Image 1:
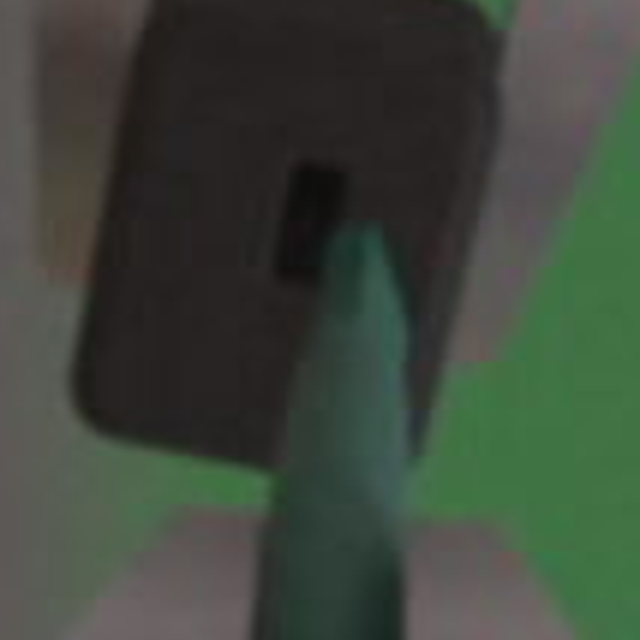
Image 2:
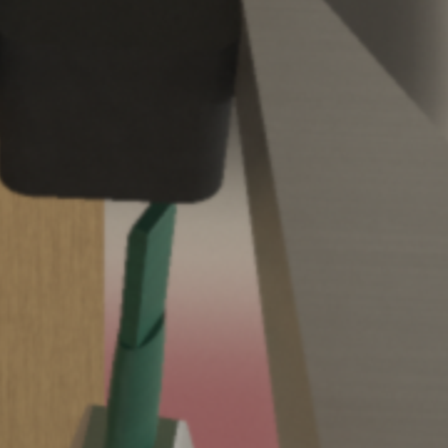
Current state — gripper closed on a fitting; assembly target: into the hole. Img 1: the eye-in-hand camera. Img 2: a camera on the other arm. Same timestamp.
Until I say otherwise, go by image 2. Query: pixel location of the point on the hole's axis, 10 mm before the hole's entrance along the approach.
[119, 205]

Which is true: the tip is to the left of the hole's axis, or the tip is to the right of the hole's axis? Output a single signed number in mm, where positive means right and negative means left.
3.4

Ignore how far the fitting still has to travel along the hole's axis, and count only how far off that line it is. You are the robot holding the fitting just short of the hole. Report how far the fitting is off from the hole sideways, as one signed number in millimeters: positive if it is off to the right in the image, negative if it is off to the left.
+3.4 mm

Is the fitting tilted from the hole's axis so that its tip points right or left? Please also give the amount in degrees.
Right, 1°

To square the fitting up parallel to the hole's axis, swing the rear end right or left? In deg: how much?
Right, 1°

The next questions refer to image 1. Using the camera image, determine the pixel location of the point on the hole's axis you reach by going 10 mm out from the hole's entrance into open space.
[301, 280]

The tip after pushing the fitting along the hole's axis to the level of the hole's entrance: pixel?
[372, 224]

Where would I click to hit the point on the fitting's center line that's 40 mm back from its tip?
[334, 571]

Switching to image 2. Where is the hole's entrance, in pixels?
[122, 132]

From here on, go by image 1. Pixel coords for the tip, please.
[369, 278]

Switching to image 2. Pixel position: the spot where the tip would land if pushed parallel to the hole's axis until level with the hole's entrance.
[158, 140]

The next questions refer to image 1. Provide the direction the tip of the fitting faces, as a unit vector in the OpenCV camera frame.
[0.04, -0.39, 0.92]

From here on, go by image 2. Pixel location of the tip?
[153, 213]

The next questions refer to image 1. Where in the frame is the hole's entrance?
[307, 226]

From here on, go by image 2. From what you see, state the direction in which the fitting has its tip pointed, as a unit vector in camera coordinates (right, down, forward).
[0.06, -0.80, -0.60]

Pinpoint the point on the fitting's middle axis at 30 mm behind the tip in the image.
[134, 396]

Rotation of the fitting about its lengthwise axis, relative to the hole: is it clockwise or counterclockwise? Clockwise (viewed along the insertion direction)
Counterclockwise

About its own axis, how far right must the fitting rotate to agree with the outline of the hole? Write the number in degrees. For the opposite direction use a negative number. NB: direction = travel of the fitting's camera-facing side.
29

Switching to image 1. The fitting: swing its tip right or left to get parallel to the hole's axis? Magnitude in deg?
Left, 1°

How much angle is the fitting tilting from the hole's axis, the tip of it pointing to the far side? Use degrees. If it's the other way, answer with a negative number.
0
